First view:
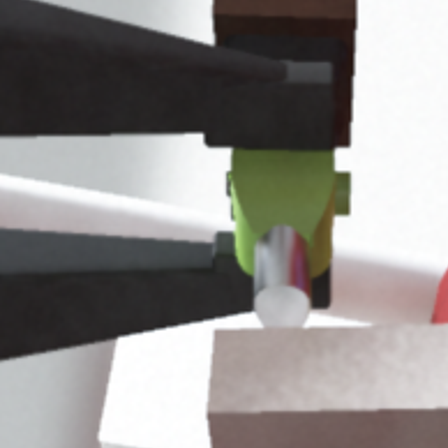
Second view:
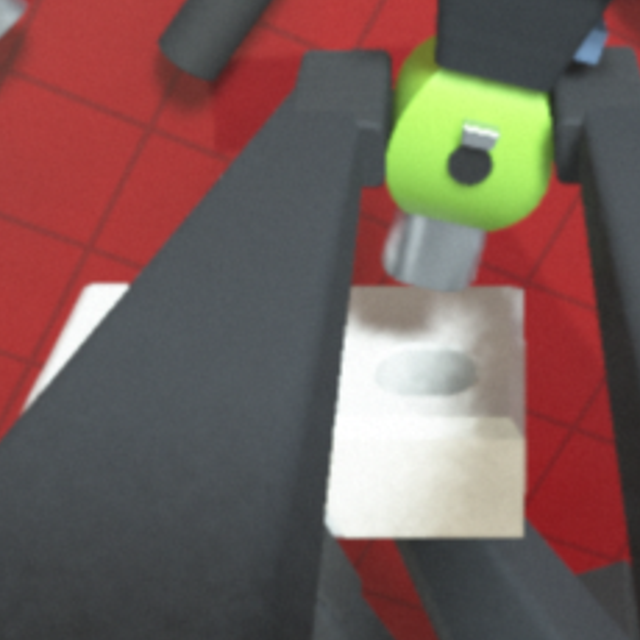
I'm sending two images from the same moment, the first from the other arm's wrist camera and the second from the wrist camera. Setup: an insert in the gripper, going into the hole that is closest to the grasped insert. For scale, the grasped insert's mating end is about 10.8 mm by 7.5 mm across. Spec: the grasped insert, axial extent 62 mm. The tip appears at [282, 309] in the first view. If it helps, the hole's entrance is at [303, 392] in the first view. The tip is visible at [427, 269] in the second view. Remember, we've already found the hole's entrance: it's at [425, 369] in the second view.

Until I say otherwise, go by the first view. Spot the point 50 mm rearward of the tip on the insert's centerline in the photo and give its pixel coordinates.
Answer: [286, 48]
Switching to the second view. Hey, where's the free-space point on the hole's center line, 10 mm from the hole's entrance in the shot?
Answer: [423, 299]
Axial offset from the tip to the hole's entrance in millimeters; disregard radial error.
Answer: 16.1 mm
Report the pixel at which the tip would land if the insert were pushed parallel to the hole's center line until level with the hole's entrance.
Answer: [430, 385]
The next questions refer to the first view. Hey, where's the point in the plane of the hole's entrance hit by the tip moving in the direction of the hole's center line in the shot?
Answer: [279, 388]
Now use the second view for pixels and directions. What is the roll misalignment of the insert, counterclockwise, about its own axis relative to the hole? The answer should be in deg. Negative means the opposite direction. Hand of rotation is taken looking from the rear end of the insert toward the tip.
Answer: +2
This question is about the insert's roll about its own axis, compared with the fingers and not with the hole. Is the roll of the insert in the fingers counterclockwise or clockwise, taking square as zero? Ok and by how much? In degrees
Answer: 0 degrees
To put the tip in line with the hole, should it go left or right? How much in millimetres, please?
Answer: Left, 0.5 mm
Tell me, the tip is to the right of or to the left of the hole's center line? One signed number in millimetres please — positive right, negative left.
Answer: +0.5
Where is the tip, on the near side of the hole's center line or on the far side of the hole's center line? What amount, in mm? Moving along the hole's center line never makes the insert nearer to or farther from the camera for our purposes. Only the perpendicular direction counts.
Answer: Near side, 2.9 mm
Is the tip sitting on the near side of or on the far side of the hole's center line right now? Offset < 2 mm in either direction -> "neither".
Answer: Near side
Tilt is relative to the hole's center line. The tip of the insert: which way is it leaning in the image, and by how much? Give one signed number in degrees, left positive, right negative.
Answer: 16°
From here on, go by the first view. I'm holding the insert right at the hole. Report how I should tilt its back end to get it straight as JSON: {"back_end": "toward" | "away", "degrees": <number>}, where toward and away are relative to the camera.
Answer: {"back_end": "away", "degrees": 16}
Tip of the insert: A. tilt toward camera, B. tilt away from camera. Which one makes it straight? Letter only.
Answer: A
